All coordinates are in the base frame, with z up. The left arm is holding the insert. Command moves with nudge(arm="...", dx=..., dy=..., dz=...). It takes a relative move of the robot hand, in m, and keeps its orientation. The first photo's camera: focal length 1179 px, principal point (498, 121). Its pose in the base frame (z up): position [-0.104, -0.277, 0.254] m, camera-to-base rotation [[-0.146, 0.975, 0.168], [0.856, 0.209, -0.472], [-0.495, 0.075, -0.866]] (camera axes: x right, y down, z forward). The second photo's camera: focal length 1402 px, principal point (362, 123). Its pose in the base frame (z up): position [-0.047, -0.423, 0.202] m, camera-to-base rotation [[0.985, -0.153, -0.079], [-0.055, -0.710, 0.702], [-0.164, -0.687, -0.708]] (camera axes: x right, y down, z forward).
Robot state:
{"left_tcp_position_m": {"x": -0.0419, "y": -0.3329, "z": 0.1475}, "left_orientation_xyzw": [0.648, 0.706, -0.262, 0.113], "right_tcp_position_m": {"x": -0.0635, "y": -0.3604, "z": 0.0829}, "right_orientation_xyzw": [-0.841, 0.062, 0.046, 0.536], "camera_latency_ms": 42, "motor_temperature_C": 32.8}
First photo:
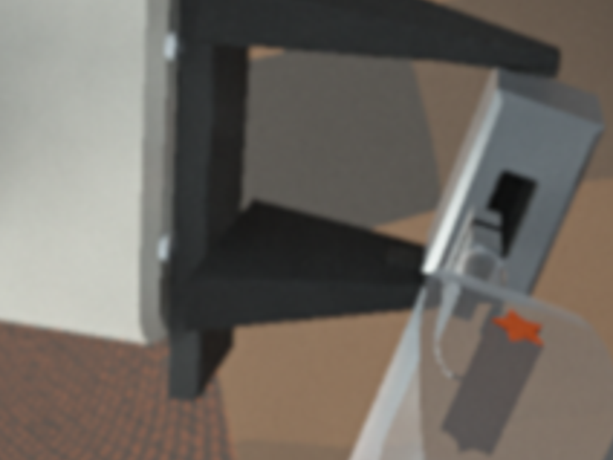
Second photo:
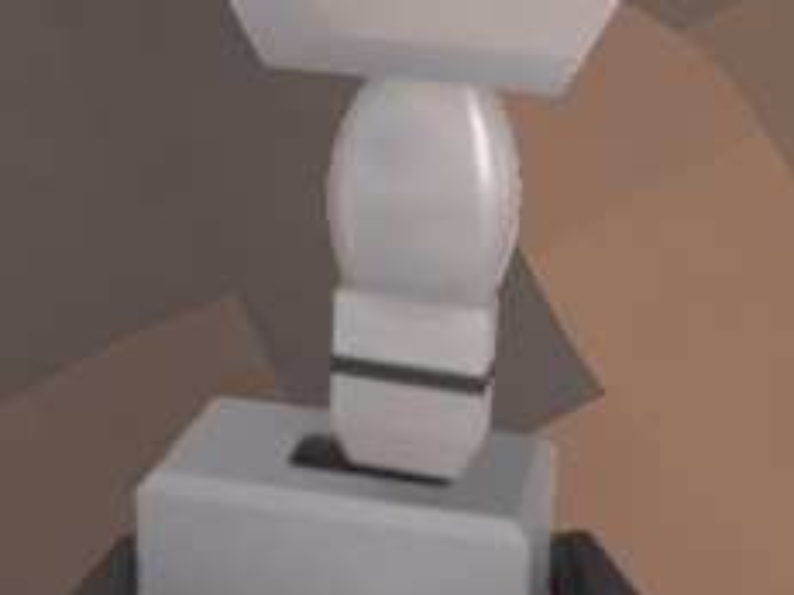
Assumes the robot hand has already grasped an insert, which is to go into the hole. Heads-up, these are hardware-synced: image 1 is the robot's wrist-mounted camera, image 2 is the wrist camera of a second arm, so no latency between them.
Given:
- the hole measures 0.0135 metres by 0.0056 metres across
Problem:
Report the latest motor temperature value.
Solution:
32.8 C
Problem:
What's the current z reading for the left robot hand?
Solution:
0.1475 m
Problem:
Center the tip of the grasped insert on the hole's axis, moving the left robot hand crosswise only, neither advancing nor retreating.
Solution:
nudge(arm="left", dx=-0.0027, dy=0.0043, dz=-0.0020)
